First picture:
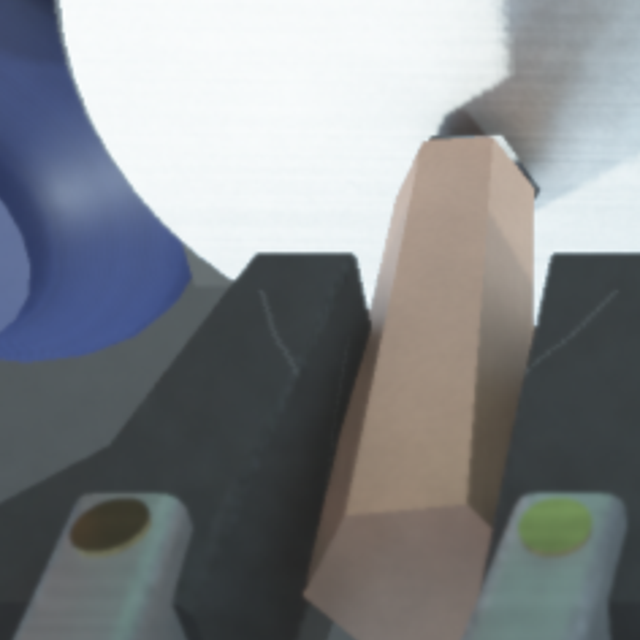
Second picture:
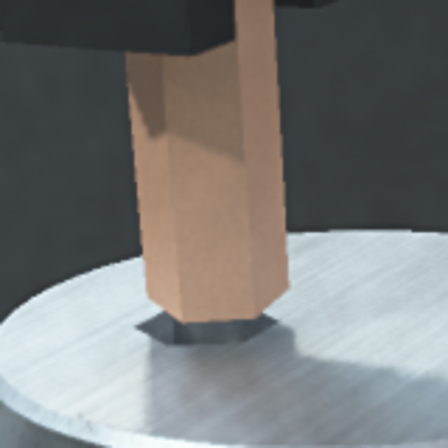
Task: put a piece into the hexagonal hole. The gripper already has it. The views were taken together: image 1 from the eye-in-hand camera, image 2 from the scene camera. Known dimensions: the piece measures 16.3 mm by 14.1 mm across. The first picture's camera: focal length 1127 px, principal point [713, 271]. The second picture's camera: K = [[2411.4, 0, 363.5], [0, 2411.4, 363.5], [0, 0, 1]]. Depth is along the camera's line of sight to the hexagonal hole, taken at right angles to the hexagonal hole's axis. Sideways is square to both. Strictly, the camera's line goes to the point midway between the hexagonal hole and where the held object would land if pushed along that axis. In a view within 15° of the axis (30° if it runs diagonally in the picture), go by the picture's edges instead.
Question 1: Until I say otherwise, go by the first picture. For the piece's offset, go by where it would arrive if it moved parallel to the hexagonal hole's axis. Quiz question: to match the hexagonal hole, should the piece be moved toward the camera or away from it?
Away from it
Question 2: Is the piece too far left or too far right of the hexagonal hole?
left
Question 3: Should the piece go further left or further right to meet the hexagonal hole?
right
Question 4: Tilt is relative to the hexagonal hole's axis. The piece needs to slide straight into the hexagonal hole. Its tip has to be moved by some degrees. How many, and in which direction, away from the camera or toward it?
6.2 degrees, toward the camera.
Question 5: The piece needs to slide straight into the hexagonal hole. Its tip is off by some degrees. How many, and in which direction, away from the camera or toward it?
6.2 degrees, away from the camera.
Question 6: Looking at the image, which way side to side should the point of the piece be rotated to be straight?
Right
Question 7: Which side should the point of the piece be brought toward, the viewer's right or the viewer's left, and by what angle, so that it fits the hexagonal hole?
The viewer's right, 5.9°
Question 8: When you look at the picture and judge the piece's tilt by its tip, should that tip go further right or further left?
The tip should go further right.
